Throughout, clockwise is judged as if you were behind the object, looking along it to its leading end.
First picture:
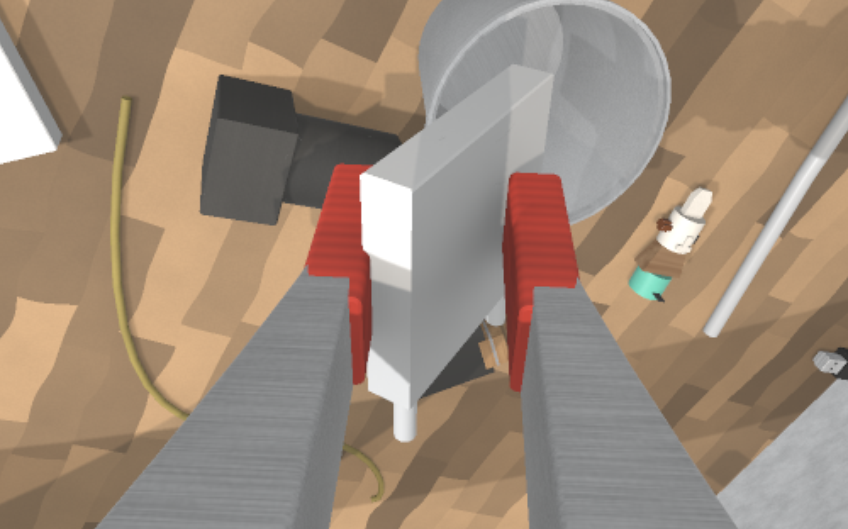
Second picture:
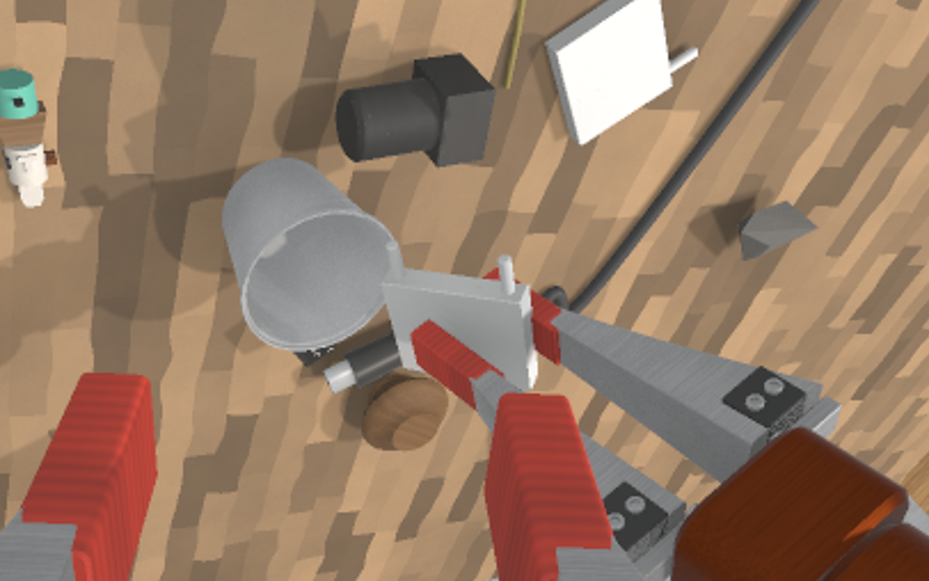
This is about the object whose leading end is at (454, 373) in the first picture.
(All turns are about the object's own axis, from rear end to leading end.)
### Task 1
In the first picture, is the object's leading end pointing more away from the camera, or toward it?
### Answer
Away
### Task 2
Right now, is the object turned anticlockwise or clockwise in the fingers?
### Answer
Clockwise
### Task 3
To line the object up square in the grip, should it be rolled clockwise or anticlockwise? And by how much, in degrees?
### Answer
28 degrees anticlockwise
